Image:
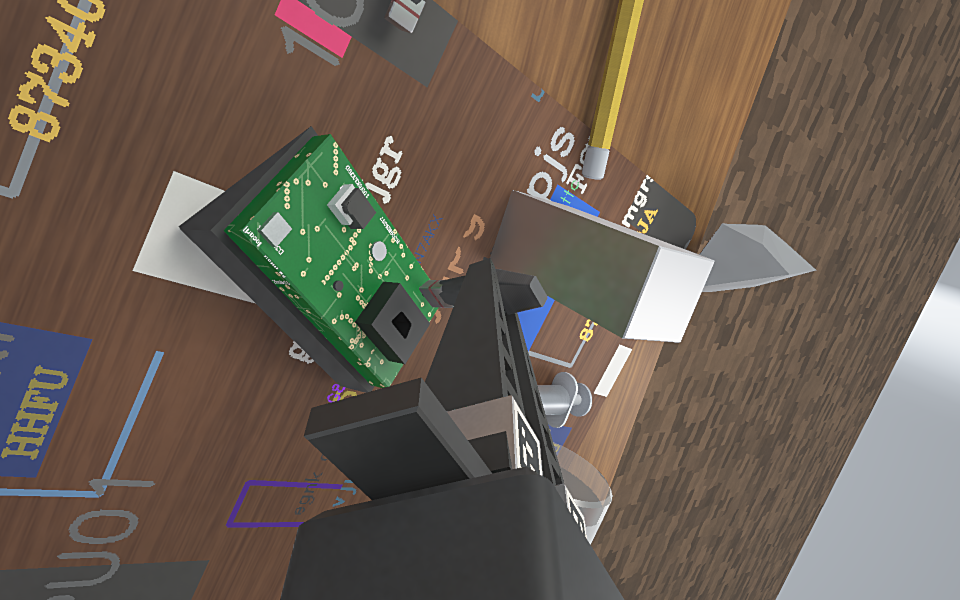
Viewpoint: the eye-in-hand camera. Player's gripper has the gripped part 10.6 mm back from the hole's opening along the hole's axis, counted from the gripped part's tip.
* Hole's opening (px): (402, 324)
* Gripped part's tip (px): (429, 292)
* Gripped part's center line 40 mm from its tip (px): (523, 291)
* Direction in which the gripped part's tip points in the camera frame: [-0.76, 0.00, 0.65]
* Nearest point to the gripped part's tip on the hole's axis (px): (424, 327)
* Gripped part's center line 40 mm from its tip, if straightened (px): (528, 302)
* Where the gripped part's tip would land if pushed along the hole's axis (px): (407, 290)
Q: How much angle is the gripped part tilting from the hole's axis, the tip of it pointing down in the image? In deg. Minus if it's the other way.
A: +4
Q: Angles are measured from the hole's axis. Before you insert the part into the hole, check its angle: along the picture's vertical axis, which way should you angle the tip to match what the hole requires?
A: Up
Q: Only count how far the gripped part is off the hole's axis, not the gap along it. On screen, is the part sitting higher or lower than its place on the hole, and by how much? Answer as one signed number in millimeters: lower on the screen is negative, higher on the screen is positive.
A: +12 mm
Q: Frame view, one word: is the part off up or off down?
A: up
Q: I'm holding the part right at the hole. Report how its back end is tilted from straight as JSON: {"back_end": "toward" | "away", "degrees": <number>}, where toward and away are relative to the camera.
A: {"back_end": "toward", "degrees": 5}
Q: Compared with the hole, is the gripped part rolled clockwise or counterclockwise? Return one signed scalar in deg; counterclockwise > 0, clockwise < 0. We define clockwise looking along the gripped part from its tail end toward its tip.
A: -3
